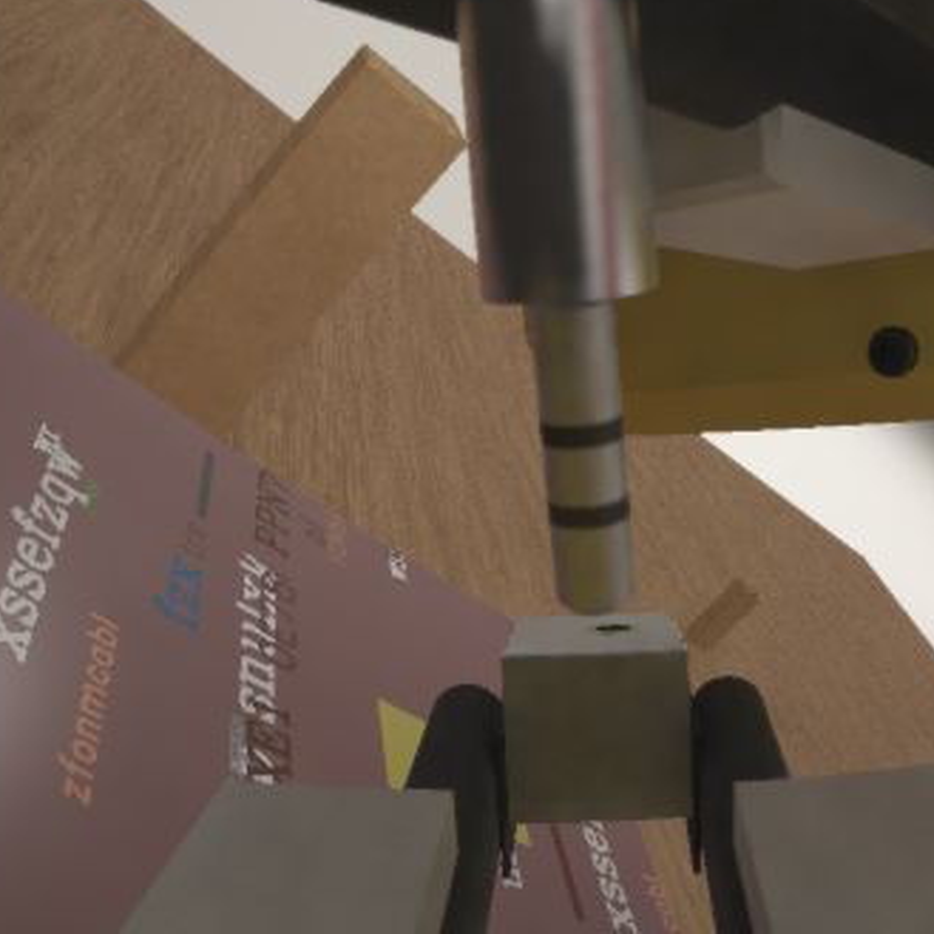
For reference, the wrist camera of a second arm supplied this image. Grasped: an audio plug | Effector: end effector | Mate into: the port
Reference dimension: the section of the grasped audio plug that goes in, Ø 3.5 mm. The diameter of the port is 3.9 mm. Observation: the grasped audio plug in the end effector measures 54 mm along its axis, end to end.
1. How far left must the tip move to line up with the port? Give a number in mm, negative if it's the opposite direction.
-0.9

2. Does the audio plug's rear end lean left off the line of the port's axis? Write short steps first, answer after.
Tip at (597, 604)
20 mm back along its center line: (557, 146)
If it were straight, that would be at (580, 159)
The difference has a component of 20.8 px left
At about 23.08 px/mm, that's 20.8 / 23.08 = 0.9 mm
Its rear end leans asin(0.9 / 20) = 3° that way, so its tip points right
Answer: Yes

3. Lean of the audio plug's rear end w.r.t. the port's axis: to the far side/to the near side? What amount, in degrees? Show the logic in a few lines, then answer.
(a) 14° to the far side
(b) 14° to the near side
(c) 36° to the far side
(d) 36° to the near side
If it were straight, the audio plug would be seen about 81° from end-on
It's seen about 67° from end-on
Its rear end leans 81 - 67 = 14° to the near side, so its tip points to the far side
Answer: b

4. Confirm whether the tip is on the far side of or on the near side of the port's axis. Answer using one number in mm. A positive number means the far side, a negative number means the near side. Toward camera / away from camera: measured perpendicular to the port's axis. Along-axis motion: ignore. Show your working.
Tip at (597, 604), port at (612, 628)
Gap along the axis ≈ 12.8 mm
Pushed straight in, it lands at (607, 870)
Its miss has a component of 208.4 px to the near side
Scale that way ≈ 3.21 px/mm
Offset = 208.4 / 3.21 = 64.9 mm
Answer: -64.9

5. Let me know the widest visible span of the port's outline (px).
37 px

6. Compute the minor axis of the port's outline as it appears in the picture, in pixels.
7 px

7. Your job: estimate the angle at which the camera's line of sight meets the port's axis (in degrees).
80°

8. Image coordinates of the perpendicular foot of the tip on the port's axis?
(608, 506)
